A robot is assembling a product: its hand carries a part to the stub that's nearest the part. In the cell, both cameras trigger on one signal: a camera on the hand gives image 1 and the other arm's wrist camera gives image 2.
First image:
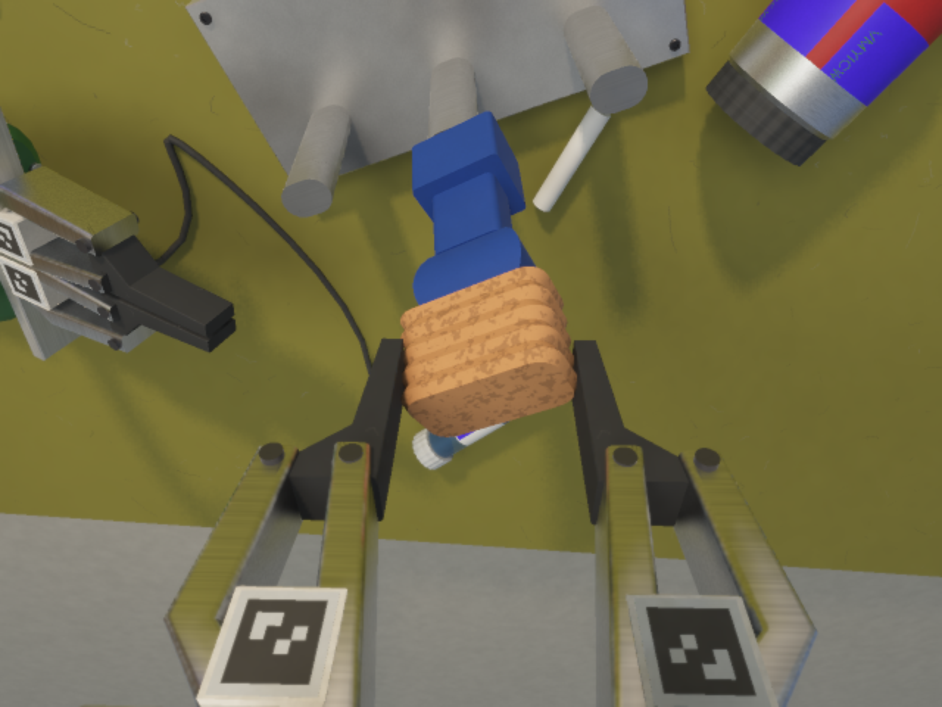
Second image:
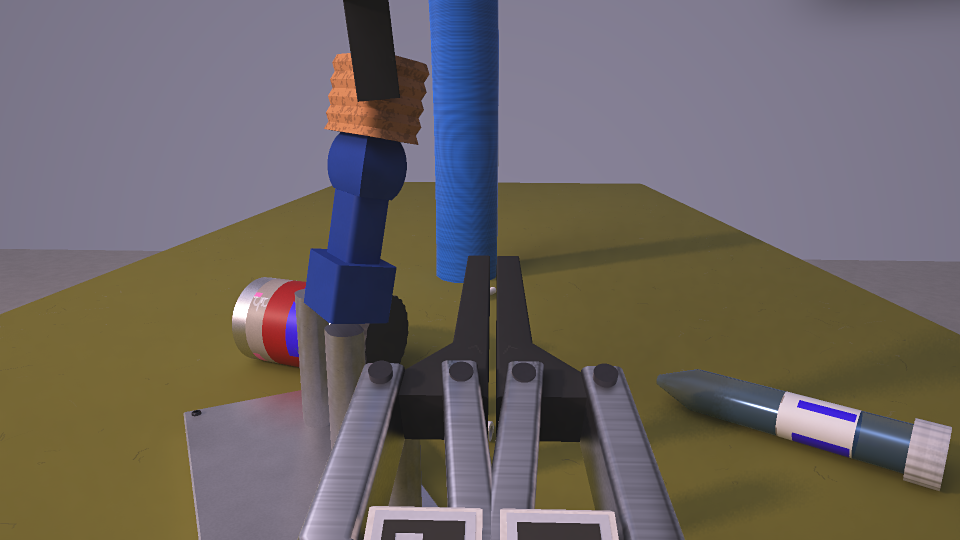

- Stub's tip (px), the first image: (453, 147)
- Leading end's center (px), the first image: (465, 156)
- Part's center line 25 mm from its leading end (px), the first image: (471, 209)
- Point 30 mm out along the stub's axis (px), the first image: (454, 195)
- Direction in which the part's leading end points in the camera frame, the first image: [-0.07, -0.81, 0.58]
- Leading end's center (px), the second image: (345, 312)
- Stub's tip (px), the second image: (344, 329)
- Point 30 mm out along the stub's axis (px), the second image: (340, 249)
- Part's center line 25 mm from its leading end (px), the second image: (354, 247)
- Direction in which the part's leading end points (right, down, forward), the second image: [-0.17, 0.97, 0.17]
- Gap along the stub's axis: 5.2 mm
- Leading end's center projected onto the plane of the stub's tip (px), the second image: (345, 325)
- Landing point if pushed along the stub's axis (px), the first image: (465, 148)
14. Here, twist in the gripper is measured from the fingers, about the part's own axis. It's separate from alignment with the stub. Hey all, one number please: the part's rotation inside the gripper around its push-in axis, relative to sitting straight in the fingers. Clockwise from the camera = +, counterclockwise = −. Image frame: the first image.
-25°
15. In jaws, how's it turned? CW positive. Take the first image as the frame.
-25°
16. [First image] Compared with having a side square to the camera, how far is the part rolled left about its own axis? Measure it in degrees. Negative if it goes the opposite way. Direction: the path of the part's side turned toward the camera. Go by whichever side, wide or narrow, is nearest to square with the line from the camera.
22
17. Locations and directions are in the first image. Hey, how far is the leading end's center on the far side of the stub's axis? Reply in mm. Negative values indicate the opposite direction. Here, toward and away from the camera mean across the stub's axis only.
0.5
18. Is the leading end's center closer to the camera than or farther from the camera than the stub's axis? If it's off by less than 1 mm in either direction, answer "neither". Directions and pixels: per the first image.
neither
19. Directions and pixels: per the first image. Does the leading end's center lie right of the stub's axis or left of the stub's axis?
Right
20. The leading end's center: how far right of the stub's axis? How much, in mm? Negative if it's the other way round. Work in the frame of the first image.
3.8
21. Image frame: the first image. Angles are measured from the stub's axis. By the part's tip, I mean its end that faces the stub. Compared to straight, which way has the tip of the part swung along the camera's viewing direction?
Toward the camera
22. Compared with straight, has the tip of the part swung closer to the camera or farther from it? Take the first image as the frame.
closer
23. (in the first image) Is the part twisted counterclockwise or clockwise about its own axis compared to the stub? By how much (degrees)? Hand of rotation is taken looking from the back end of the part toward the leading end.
7° counterclockwise
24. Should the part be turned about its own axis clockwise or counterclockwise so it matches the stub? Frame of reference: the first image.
Clockwise
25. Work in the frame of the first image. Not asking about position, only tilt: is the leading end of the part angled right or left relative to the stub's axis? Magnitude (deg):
2° left
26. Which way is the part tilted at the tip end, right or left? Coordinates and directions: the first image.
Left
